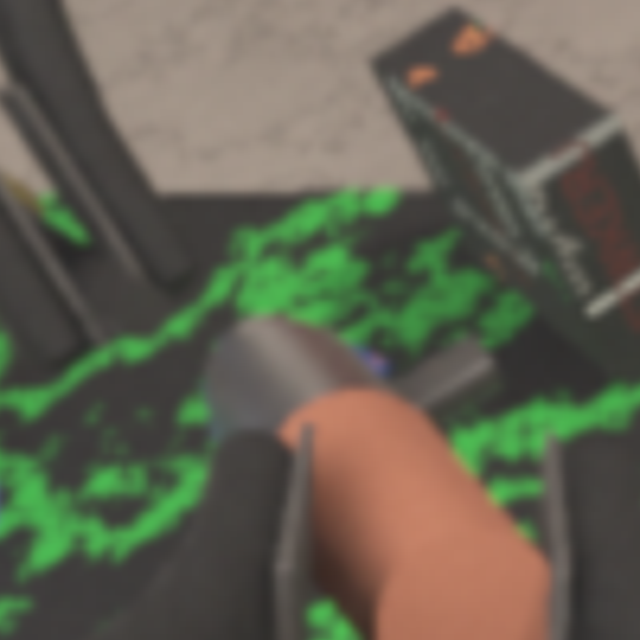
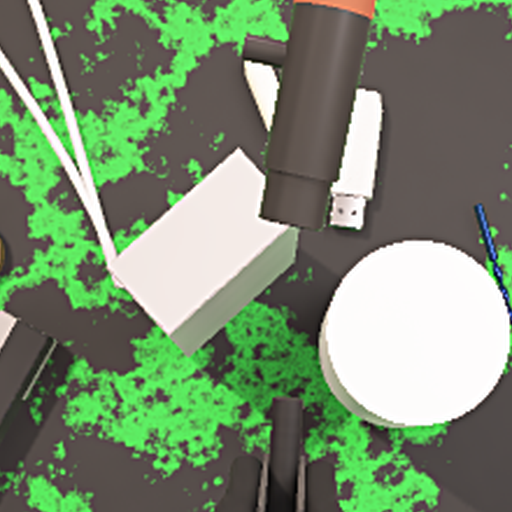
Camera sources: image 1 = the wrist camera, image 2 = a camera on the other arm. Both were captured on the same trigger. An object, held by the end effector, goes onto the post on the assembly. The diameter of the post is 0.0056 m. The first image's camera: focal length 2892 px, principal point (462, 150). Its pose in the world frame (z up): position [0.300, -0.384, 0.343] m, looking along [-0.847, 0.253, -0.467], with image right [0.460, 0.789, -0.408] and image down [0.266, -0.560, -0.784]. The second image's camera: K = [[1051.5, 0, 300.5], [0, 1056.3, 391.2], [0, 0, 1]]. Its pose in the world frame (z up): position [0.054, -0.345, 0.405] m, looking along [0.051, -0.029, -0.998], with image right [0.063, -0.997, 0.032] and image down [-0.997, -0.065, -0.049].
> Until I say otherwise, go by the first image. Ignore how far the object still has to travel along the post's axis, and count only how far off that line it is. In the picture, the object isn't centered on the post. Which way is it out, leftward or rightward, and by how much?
Rightward, 2.0 mm

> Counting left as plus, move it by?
2.0 mm

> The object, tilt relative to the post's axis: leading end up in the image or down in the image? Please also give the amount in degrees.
Down, 1 degree
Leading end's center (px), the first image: (271, 381)
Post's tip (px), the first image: (143, 312)
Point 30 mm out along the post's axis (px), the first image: (247, 380)
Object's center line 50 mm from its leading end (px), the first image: (396, 533)
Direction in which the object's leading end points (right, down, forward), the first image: [-0.23, -0.13, 0.96]
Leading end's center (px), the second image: (290, 224)
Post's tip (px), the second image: (288, 398)
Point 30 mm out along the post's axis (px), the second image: (299, 228)
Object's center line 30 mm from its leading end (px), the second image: (325, 49)
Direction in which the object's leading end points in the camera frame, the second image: [-0.20, 0.96, 0.20]
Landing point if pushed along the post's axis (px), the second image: (279, 397)
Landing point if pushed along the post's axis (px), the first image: (163, 312)

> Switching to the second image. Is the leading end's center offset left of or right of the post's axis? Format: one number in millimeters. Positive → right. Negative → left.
-1.6

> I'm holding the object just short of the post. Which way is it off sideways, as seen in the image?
Left.
